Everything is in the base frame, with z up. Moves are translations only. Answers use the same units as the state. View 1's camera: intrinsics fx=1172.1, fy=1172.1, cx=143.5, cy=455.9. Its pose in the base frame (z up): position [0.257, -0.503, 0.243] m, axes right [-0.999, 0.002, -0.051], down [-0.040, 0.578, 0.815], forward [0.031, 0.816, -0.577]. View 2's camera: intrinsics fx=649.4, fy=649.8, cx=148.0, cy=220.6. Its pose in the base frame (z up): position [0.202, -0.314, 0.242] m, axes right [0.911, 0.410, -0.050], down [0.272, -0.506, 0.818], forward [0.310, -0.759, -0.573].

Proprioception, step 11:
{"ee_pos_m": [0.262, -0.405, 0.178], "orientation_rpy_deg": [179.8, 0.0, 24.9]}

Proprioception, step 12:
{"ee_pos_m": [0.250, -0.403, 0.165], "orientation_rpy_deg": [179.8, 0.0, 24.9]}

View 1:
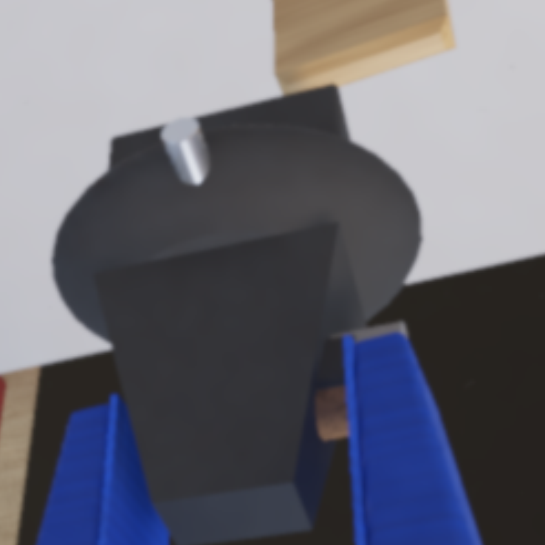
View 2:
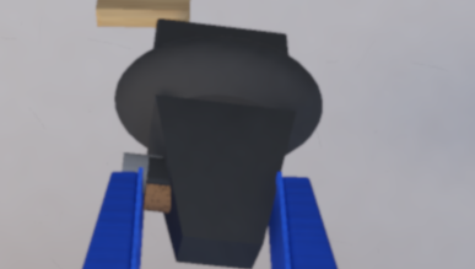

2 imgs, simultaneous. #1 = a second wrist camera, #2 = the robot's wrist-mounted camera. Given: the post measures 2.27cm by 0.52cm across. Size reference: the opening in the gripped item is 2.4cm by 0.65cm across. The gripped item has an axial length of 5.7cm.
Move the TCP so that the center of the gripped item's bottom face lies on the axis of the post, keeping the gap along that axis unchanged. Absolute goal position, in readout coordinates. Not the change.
[0.234, -0.410, 0.165]
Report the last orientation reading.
[179.8, 0.0, 24.9]
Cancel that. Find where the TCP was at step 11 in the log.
[0.262, -0.405, 0.178]
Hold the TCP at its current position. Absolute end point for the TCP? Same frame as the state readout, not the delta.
[0.250, -0.403, 0.165]
